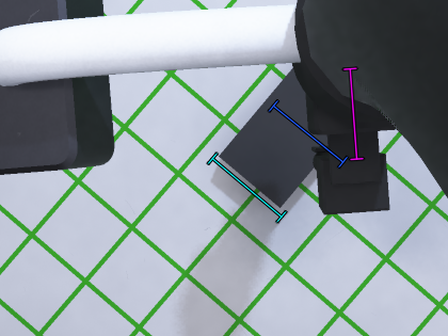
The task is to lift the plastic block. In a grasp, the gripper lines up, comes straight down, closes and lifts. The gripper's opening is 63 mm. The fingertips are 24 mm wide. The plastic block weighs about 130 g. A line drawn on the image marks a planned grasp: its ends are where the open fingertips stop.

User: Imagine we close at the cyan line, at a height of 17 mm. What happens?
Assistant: It's held firmly, and lifts cleanly.
